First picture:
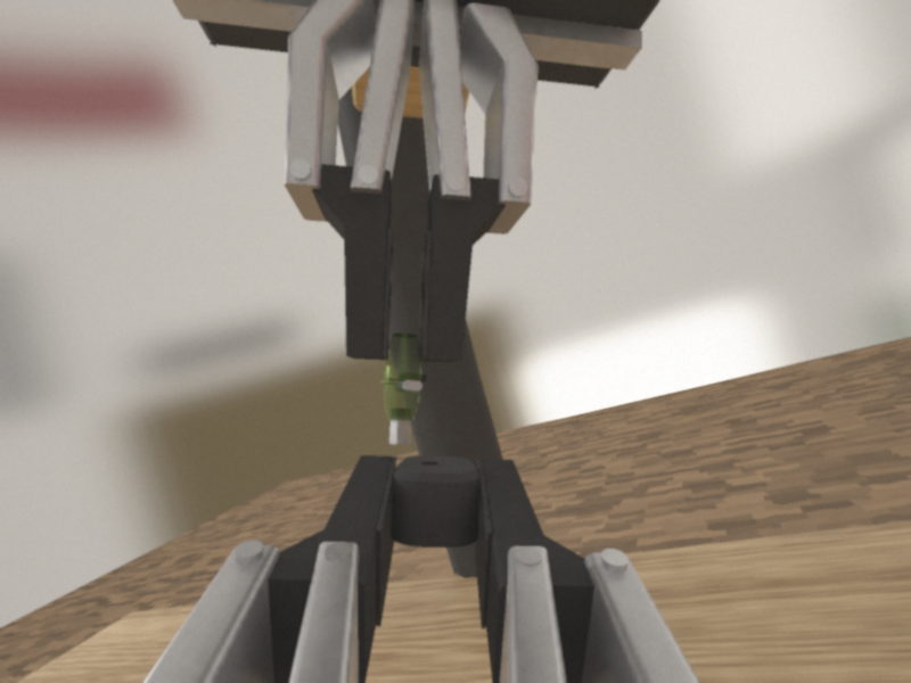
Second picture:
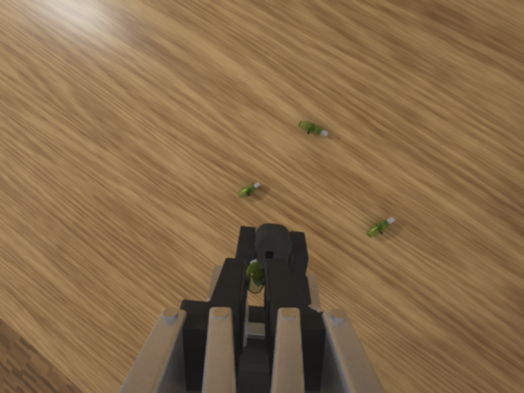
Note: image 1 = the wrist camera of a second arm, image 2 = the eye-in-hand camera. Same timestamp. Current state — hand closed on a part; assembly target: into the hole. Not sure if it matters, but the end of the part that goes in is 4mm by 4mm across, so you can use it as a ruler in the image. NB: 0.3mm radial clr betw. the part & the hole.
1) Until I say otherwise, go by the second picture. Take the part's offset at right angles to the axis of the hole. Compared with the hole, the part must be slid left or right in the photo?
Right
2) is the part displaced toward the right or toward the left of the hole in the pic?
toward the left
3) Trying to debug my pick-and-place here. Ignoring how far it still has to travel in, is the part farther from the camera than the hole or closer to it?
Farther
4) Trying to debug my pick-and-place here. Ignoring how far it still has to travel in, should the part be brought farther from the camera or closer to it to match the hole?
Closer
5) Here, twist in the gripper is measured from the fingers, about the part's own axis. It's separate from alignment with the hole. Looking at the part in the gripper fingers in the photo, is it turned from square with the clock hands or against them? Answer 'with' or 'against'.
against
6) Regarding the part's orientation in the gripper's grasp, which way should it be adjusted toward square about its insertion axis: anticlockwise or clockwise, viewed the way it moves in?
Clockwise
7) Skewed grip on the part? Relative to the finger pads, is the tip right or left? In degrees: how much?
1° left
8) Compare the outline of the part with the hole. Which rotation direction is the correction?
Clockwise
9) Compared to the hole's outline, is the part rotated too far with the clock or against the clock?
against
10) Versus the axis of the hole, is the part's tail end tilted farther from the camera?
No
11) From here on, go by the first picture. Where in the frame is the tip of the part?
(399, 444)
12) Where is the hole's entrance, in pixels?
(429, 463)
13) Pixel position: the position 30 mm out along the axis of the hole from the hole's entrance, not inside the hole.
(434, 345)
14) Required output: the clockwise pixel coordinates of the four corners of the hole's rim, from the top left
(421, 461), (438, 461), (438, 465), (420, 464)
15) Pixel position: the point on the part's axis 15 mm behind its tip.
(402, 384)
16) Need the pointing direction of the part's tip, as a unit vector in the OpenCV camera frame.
[-0.03, 0.98, -0.18]
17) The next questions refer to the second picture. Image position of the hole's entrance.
(269, 255)
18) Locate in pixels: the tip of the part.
(255, 263)
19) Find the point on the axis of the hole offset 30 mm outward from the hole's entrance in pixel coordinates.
(272, 286)
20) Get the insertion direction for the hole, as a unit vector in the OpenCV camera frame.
[-0.02, -0.27, 0.96]
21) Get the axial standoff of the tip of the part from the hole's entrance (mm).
4.9
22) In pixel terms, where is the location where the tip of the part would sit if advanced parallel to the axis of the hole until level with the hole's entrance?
(255, 258)
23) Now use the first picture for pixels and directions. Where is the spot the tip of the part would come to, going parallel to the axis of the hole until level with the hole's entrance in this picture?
(398, 464)
